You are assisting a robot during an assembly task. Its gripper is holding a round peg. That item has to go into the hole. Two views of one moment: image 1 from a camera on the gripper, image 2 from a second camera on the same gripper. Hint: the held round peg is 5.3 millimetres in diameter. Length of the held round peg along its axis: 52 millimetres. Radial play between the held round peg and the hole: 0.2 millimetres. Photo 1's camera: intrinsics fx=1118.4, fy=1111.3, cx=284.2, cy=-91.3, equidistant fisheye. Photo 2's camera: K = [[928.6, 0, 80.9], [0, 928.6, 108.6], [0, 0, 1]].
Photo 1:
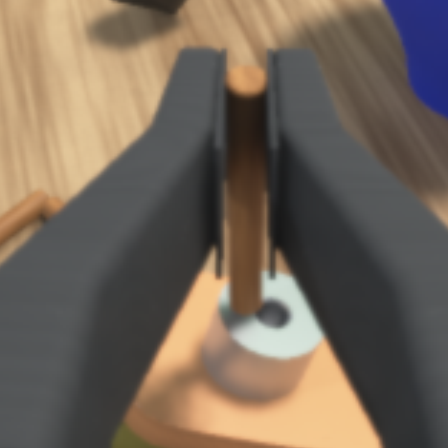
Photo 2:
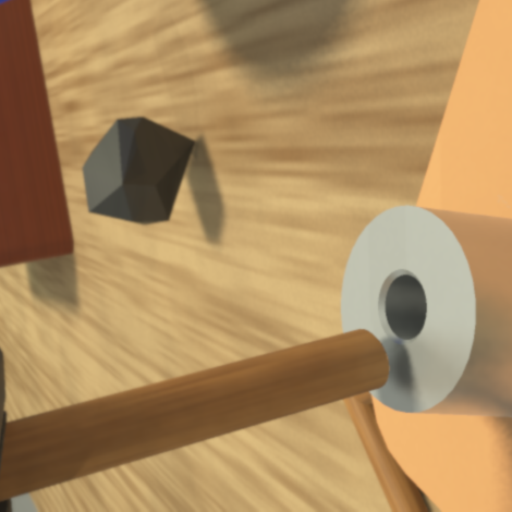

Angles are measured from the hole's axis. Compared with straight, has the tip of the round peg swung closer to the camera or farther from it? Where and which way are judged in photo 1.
farther

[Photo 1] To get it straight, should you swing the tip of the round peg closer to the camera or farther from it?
closer

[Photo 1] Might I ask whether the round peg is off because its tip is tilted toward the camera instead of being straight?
No

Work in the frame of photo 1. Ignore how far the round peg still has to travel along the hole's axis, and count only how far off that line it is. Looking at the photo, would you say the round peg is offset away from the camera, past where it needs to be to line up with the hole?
No

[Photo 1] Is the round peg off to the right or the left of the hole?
It's off to the left.

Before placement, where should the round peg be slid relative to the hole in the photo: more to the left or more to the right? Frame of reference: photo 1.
It should be slid more to the right.

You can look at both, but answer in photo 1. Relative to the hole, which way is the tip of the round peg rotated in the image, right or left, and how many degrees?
Right, 11 degrees

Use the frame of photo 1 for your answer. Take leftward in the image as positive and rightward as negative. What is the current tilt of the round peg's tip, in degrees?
-11°

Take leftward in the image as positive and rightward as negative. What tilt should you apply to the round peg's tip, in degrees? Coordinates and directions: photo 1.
11°
